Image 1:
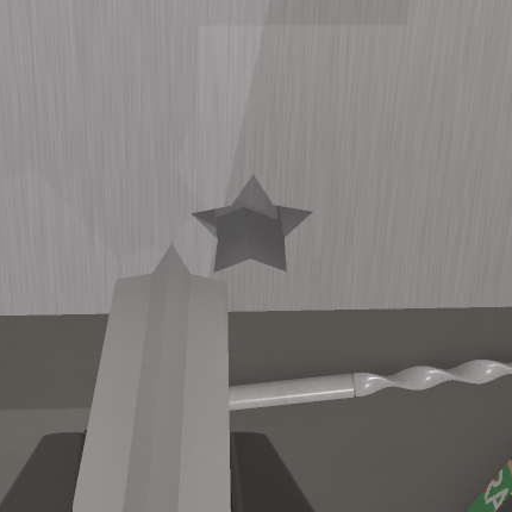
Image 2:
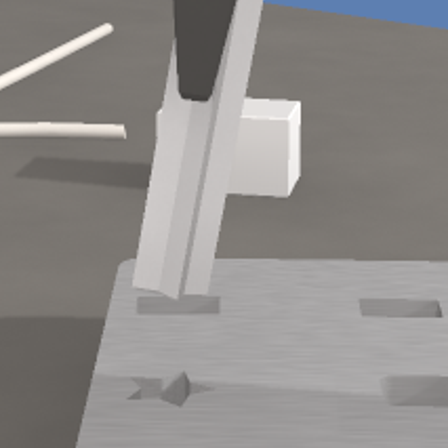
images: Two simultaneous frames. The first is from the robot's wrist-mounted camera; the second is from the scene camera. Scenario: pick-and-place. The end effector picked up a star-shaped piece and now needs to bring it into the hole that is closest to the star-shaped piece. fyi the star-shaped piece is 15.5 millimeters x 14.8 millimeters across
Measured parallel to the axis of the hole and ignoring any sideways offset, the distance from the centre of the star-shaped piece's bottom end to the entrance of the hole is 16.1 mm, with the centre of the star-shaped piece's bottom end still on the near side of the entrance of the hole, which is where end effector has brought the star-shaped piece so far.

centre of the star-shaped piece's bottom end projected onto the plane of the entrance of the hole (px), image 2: (167, 365)

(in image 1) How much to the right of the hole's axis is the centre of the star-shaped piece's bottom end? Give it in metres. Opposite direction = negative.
-0.0124

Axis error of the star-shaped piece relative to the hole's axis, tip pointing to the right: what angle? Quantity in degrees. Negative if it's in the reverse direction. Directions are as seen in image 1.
2.2

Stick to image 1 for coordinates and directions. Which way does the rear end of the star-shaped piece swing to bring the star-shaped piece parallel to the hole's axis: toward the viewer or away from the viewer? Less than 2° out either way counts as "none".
away

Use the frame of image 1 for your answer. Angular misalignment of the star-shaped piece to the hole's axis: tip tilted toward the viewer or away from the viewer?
away
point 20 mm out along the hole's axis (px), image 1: (262, 306)
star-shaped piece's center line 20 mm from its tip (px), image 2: (183, 191)

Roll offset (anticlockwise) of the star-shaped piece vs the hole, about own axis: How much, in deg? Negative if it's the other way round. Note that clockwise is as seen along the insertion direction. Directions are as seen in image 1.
-0.7
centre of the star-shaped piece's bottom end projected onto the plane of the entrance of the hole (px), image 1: (169, 234)
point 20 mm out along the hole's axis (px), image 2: (165, 291)
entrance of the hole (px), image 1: (251, 229)
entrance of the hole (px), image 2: (167, 388)
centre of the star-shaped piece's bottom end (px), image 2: (166, 289)
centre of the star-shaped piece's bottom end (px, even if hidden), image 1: (171, 295)
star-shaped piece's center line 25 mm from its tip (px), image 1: (164, 379)

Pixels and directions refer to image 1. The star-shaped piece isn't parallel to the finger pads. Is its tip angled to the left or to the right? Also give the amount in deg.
2.7° right
